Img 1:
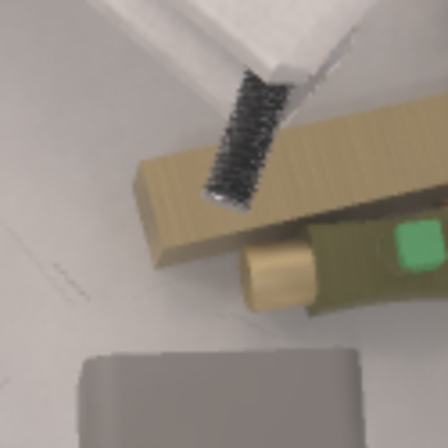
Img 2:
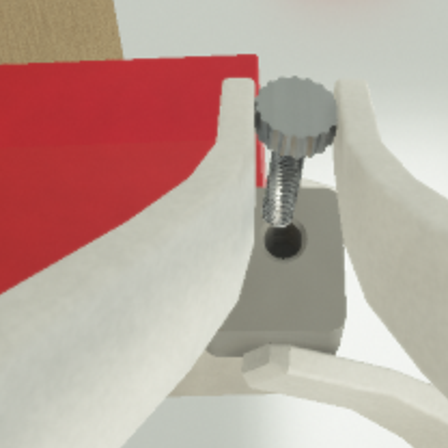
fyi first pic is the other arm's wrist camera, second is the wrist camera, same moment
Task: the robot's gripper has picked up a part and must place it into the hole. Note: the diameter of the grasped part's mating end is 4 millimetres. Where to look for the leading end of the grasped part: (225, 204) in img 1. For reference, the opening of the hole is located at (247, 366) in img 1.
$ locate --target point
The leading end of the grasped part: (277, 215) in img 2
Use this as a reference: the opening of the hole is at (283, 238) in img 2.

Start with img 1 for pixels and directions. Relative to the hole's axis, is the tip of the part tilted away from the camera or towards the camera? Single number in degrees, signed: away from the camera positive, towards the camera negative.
5
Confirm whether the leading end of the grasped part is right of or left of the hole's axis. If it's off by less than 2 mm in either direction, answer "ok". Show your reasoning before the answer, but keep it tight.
Tip at (225, 204), hole at (247, 366)
Gap along the axis ≈ 12.1 mm
Pushed straight in, it lands at (233, 368)
Its miss has a component of 13.6 px left
Scale that way ≈ 14.1 px/mm
Offset = 13.6 / 14.1 = 1.0 mm
Final answer: ok
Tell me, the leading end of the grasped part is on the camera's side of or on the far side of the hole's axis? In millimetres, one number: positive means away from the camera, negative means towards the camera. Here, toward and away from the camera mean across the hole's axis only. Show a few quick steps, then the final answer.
Img 1: tip at (225, 204), hole at (247, 366)
Img 2: tip at (277, 215), hole at (283, 238)
Let g be the gap along the axis, d the offset away from img 1's camera, and s the offset to the right in img 1
s ≈ -1.0 mm
In img 1 it looks 11.9 mm out along the axis: 0.99 g - 0.14 d = 11.9
In img 2 it looks -0.8 mm across the axis (right is positive): -0.99 d + 0.11 s = -0.8
Solving: g = 12.1 mm, d = 0.7 mm
Final answer: 0.7
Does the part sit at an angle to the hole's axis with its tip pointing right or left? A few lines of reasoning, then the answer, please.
Tip at (225, 204)
10 mm back along its center line: (270, 77)
If it were straight, that would be at (218, 73)
The difference has a component of 51.4 px right
At about 13.62 px/mm, that's 51.4 / 13.62 = 3.8 mm
Its back end leans asin(3.8 / 10) = 22° that way, so its tip points left
Final answer: left
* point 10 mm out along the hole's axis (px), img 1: (239, 230)
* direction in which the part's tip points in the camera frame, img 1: [-0.33, 0.94, -0.10]
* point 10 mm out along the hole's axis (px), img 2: (283, 214)
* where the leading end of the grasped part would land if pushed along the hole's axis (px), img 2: (277, 244)
